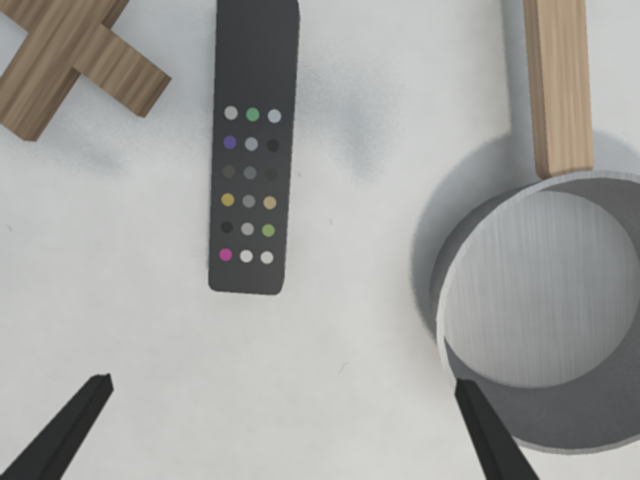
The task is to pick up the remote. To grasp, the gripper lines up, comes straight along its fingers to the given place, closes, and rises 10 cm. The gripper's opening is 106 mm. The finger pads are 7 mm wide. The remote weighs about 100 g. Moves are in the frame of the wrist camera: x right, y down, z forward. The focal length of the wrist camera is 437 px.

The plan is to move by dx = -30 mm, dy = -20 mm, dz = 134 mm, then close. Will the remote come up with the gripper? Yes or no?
Yes

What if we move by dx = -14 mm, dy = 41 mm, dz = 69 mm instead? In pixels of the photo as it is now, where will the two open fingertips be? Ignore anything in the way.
[152, 420] and [379, 423]

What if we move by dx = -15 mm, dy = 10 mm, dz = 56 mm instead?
[139, 361] and [381, 365]

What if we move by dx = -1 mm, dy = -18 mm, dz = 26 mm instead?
[143, 308] and [430, 313]
